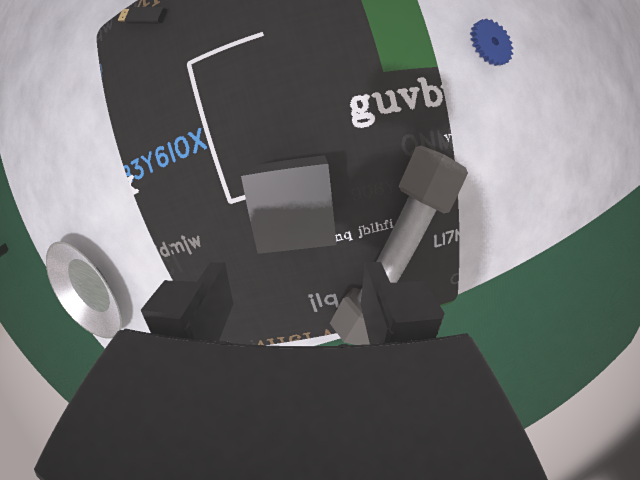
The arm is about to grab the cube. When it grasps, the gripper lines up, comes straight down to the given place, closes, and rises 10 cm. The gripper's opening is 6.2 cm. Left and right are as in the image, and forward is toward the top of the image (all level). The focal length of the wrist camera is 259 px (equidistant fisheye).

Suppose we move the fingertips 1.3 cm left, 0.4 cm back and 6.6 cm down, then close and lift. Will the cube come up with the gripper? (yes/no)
no

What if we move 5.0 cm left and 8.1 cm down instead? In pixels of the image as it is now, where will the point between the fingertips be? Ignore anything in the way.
(237, 223)

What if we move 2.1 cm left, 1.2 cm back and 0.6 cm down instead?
(255, 296)

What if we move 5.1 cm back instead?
(299, 356)

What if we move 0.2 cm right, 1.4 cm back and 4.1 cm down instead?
(304, 265)
